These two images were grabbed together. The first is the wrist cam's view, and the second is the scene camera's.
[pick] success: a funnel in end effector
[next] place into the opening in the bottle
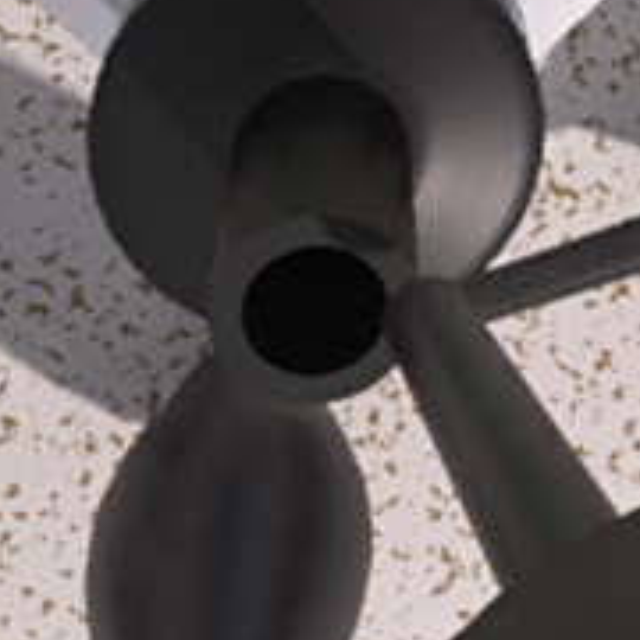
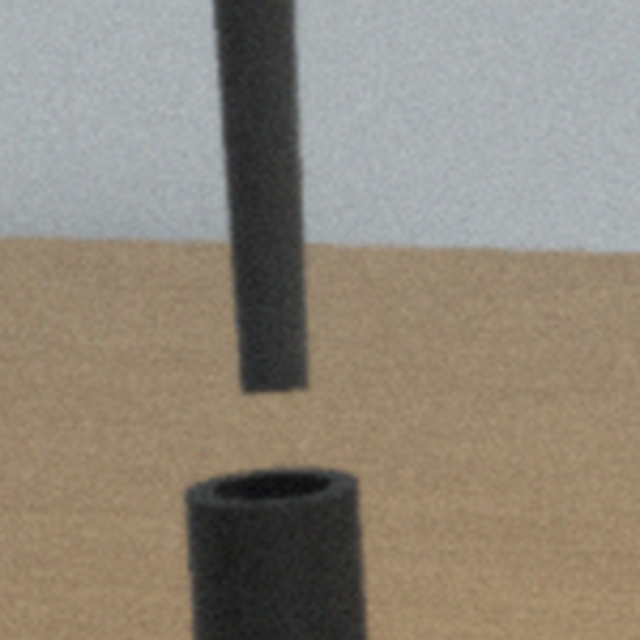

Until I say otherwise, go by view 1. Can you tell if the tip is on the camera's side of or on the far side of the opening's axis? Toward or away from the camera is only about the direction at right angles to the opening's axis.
Camera's side
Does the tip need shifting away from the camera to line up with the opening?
Yes
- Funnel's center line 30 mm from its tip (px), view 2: [256, 47]
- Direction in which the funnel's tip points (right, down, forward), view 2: [0.07, 0.99, -0.13]
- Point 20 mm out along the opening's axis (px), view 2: [257, 252]
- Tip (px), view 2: [275, 392]
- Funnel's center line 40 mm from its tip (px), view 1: [591, 606]
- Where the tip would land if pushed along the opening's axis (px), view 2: [280, 467]
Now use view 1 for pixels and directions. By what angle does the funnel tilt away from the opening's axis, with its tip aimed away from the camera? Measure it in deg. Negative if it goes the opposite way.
4
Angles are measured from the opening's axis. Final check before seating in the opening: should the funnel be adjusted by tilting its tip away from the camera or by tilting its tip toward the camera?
It should be adjusted by tilting its tip 4° toward the camera.
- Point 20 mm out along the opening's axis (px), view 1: [309, 455]
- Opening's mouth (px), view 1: [315, 311]
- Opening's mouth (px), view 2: [271, 486]
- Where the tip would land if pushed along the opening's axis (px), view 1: [422, 276]
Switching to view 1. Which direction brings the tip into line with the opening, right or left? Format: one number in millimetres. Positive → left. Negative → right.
7.5
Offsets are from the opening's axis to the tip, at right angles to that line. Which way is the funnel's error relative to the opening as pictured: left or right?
Right
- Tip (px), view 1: [425, 317]
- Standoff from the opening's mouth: 6.5 mm
